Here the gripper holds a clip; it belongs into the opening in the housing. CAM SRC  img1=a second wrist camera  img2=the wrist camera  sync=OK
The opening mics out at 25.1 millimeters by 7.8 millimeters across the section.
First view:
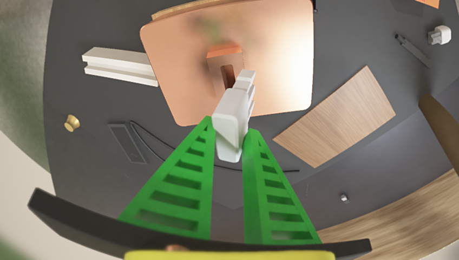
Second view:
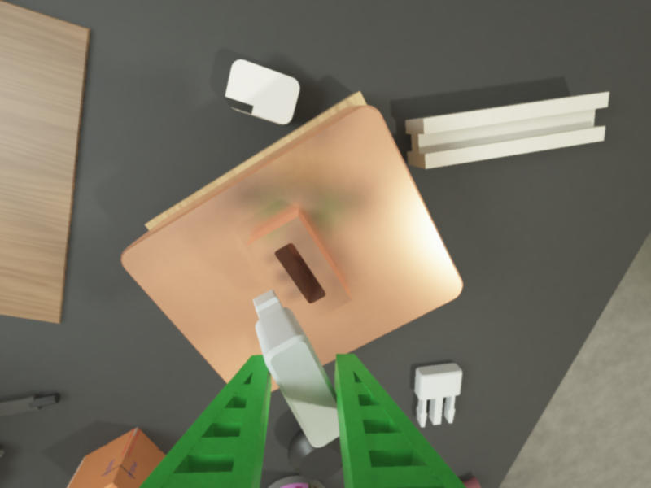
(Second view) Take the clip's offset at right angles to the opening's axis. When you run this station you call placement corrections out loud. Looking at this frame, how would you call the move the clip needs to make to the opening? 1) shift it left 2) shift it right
2
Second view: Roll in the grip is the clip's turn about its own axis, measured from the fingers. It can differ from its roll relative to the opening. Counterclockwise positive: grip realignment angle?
-25°
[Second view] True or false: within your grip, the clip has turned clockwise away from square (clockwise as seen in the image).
False
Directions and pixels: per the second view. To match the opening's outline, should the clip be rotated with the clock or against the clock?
against
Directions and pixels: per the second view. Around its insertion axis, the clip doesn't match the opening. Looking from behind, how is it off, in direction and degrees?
Clockwise by 8°
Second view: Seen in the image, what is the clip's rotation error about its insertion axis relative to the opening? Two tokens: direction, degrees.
clockwise 8
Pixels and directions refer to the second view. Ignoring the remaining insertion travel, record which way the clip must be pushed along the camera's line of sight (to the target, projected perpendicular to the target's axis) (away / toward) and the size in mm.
Toward, 10.1 mm
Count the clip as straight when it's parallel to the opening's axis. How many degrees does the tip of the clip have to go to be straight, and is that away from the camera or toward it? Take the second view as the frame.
11°, toward the camera
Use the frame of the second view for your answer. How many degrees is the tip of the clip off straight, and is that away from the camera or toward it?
11°, away from the camera
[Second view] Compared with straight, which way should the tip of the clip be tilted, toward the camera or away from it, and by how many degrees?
Toward the camera, 11°
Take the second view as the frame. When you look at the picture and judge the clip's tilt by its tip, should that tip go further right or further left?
The tip should go further right.
